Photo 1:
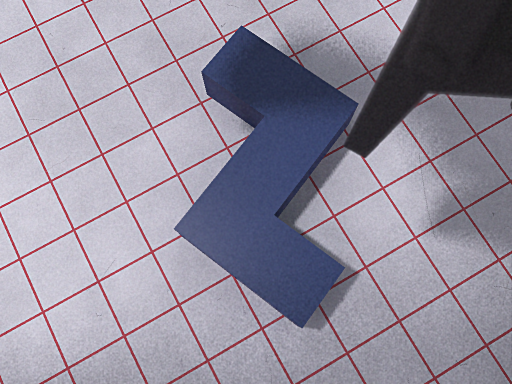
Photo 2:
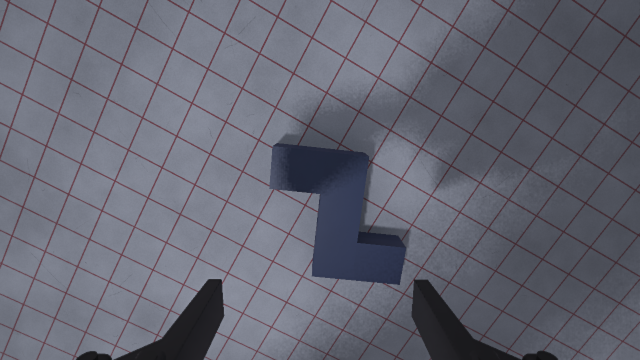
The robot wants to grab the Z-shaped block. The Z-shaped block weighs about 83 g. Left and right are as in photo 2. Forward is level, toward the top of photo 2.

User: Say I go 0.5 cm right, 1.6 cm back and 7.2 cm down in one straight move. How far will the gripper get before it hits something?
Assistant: All the way
